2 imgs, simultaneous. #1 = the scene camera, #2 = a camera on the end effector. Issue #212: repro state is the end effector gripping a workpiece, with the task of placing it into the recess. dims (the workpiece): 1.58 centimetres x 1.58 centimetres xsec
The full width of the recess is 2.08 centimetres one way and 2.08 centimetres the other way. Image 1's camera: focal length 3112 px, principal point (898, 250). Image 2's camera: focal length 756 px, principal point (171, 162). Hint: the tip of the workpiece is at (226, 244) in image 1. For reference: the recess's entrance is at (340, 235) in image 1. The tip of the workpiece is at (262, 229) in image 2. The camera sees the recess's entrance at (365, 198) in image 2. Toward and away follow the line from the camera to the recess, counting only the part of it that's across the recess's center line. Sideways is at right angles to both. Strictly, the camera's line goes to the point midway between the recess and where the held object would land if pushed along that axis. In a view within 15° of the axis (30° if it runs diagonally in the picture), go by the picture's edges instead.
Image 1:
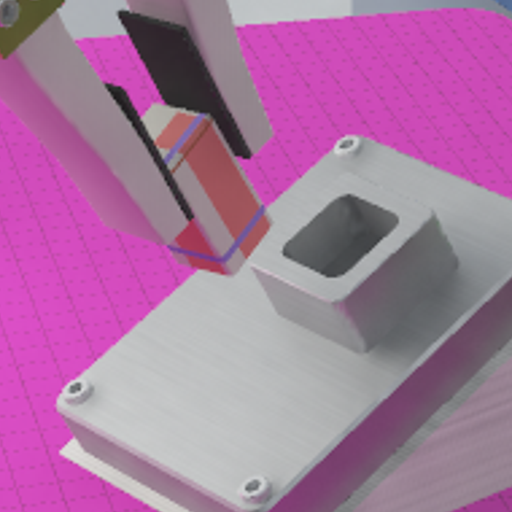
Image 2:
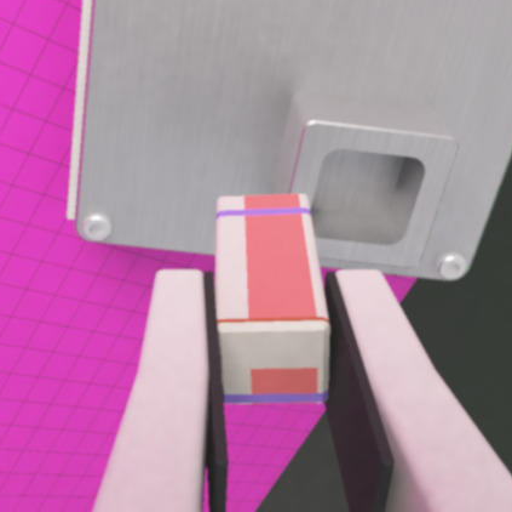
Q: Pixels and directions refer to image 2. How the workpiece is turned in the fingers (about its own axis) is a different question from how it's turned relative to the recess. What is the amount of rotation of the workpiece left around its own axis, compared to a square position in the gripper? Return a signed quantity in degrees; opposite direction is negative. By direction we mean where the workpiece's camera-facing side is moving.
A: +5

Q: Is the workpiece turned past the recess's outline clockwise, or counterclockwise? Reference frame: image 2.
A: counterclockwise

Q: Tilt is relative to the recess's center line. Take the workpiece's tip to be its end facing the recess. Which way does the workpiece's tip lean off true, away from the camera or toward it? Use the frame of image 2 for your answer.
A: Toward

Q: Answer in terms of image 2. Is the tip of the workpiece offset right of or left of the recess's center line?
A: left

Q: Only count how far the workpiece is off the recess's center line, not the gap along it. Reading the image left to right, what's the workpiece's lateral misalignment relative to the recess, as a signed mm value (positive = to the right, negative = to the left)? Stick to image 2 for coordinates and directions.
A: -20.0 mm

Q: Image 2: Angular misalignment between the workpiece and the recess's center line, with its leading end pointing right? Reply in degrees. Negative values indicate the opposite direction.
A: +4

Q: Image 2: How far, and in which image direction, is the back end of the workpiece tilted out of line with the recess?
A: 4° to the left

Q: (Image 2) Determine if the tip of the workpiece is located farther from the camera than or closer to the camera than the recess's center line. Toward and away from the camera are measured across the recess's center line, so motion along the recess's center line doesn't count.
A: closer

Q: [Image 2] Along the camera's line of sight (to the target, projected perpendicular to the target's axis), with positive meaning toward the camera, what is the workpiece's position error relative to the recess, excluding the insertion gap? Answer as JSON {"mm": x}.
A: {"mm": 11.4}

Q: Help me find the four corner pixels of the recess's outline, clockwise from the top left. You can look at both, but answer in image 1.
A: (275, 252), (343, 190), (405, 218), (337, 281)

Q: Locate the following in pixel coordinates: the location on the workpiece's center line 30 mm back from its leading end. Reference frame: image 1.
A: (167, 146)

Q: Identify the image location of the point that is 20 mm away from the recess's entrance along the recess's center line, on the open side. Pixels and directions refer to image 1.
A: (304, 167)

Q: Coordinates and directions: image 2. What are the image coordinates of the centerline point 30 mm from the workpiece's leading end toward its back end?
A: (271, 350)

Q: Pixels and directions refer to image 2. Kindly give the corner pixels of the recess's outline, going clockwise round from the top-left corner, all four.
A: (325, 146), (429, 159), (401, 247), (303, 236)

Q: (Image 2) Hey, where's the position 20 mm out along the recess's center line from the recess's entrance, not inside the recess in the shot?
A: (389, 255)

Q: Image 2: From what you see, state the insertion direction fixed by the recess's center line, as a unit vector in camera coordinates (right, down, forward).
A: [0.00, -0.46, 0.89]

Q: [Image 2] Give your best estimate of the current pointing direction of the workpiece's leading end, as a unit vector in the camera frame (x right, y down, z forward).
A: [0.06, -0.51, 0.86]

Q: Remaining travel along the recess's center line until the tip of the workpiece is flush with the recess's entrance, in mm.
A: 17.8 mm

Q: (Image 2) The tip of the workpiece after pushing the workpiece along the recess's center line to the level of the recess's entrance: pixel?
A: (253, 181)

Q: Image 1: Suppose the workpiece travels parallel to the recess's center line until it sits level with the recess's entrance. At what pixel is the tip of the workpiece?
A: (260, 304)
